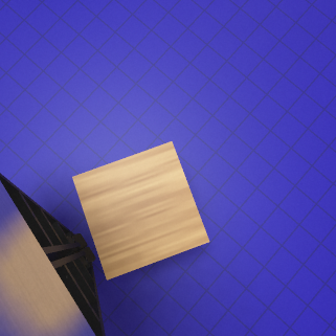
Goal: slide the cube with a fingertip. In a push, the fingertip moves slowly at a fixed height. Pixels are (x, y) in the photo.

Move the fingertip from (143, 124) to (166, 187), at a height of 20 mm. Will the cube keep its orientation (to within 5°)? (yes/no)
no
